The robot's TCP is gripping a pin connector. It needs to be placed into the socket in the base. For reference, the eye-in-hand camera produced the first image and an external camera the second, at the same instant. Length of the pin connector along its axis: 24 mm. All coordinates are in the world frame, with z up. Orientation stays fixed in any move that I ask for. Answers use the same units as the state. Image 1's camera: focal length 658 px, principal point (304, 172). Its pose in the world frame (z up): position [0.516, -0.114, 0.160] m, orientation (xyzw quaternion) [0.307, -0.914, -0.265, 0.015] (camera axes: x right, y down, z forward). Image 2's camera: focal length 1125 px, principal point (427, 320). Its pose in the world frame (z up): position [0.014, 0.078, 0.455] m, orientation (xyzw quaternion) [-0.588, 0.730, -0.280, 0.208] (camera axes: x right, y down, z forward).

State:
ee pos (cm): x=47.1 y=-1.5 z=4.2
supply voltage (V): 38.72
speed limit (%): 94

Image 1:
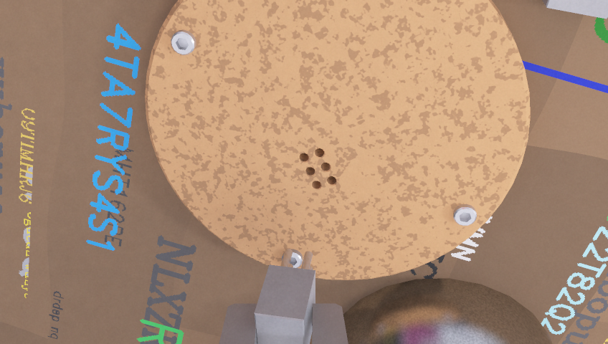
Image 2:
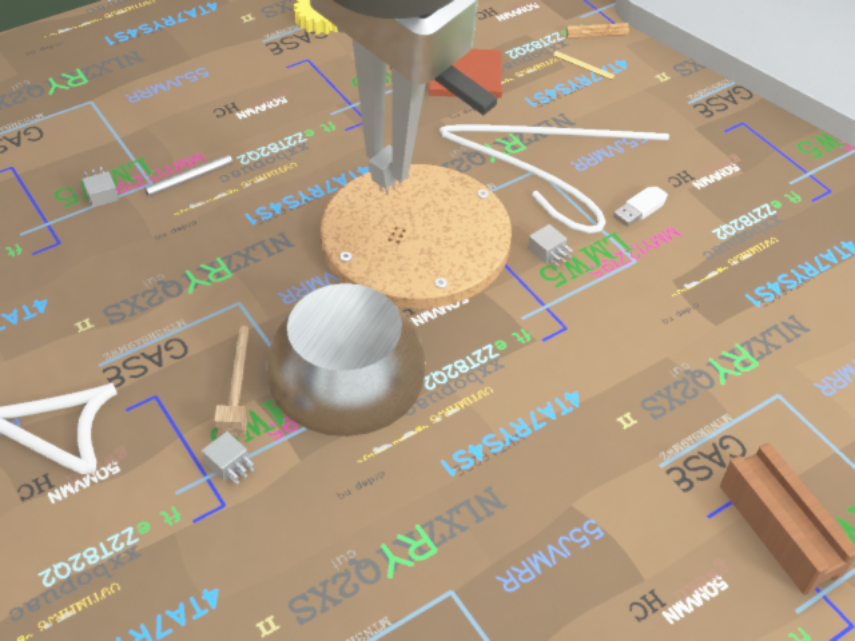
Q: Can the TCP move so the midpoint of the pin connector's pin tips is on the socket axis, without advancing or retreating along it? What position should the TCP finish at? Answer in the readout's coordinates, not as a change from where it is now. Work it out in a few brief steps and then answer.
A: Now at x=47.1 y=-1.5 z=4.2
Move by x=0.3 y=-0.4 z=0.0
x: 47.1 + 0.3 = 47.4
y: -1.5 - 0.4 = -1.9
z: 4.2 + 0.0 = 4.2
So: x=47.4 y=-1.9 z=4.2
